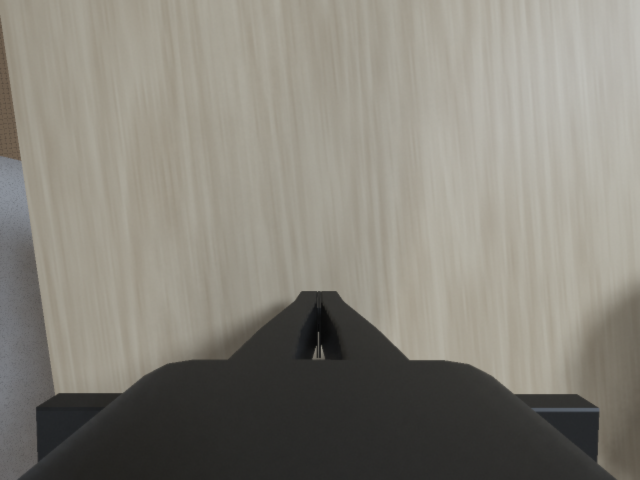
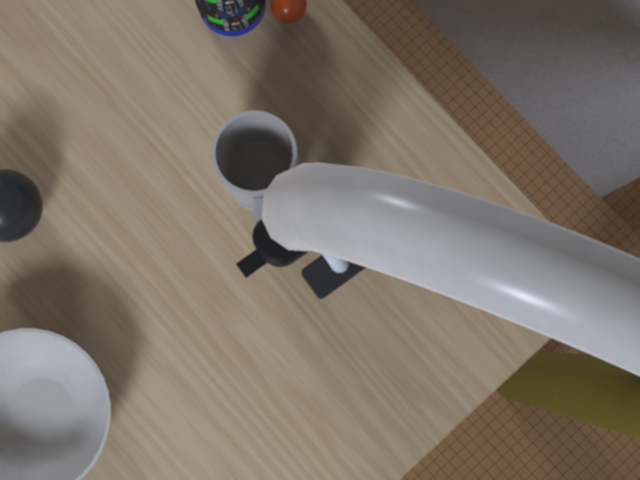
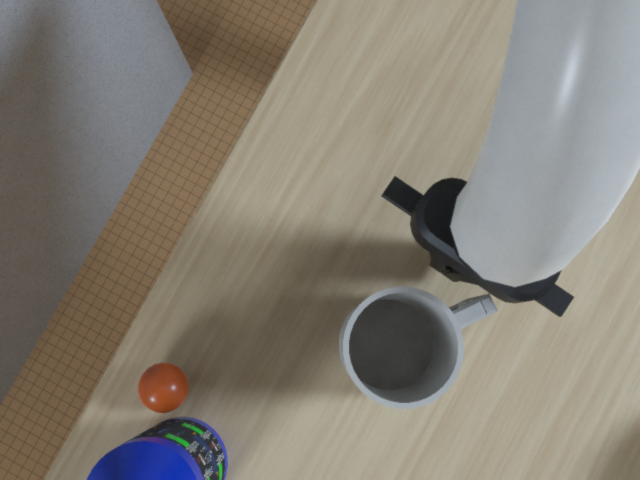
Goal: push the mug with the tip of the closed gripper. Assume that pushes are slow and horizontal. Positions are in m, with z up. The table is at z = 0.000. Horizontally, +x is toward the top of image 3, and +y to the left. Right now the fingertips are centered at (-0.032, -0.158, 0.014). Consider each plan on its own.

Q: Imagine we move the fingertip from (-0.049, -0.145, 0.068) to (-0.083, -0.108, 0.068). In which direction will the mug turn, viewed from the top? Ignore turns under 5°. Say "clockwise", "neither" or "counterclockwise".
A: counterclockwise

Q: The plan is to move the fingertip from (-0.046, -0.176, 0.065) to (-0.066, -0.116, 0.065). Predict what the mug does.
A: It slides, and turns counterclockwise by about 20° (seen from above).
